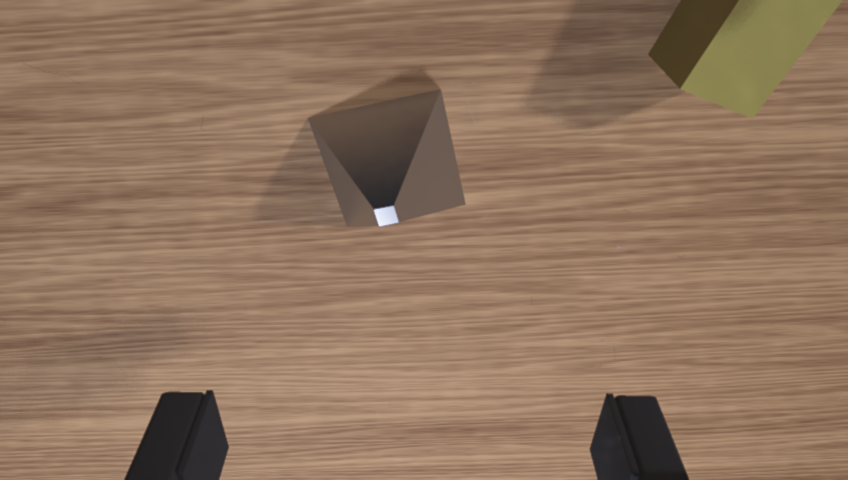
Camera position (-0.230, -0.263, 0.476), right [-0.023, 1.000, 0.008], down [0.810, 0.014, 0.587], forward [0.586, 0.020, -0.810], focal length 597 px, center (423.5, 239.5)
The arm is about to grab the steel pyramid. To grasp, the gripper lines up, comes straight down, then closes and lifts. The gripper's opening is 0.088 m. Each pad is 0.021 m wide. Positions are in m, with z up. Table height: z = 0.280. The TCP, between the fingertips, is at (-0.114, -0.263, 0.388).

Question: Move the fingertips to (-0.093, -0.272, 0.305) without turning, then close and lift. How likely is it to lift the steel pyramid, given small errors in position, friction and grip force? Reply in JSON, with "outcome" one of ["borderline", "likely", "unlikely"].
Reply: {"outcome": "unlikely"}

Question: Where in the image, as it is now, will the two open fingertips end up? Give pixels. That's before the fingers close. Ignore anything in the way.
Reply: (268, 267) and (507, 270)

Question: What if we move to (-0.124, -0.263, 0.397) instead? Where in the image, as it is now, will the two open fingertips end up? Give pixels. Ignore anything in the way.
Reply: (201, 424) and (617, 427)

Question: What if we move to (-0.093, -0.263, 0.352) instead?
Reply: (265, 364) and (555, 366)
